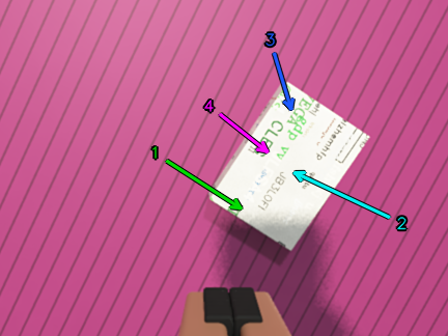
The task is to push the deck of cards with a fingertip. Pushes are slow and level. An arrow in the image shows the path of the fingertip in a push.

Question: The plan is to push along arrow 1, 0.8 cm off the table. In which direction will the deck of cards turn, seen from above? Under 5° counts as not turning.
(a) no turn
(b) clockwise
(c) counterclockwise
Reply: c
